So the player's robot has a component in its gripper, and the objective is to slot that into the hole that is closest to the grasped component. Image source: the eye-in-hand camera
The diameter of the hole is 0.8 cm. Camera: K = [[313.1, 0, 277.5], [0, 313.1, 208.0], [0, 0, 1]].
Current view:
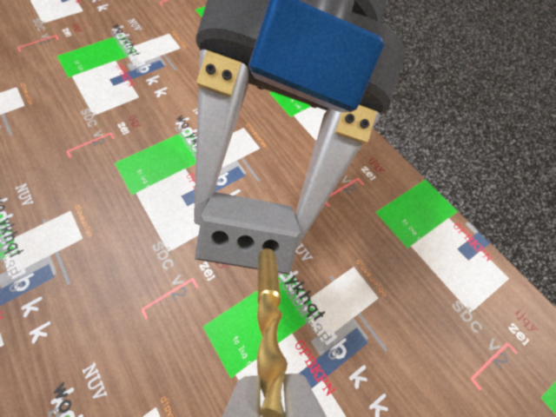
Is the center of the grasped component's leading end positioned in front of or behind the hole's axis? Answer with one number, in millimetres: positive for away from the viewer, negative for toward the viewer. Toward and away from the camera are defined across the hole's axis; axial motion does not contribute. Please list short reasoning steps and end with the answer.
Leading end at (266, 256), hole at (270, 247)
Gap along the axis ≈ 11.1 mm
Pushed straight in, it lands at (266, 245)
Its miss has a component of 2.8 px toward the viewer
Scale that way ≈ 2.05 px/mm
Offset = 2.8 / 2.05 = 1.4 mm
So: -1.4
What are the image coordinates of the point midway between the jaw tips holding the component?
(271, 381)
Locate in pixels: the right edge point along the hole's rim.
(279, 247)
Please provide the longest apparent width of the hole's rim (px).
18 px
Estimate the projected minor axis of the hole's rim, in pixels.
16 px
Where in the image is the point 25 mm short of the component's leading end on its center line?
(268, 289)
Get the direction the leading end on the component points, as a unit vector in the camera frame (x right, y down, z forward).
[-0.06, -0.30, 0.95]
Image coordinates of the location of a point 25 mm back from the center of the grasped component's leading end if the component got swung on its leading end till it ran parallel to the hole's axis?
(268, 289)
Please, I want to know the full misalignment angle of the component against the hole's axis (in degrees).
0°
